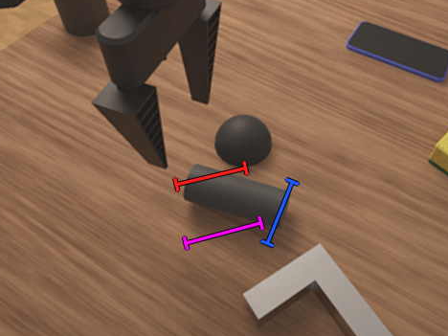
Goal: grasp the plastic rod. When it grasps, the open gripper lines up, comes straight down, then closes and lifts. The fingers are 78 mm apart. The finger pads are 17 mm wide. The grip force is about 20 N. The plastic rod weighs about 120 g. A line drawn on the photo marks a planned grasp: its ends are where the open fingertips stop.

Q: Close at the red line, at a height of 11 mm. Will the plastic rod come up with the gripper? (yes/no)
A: no
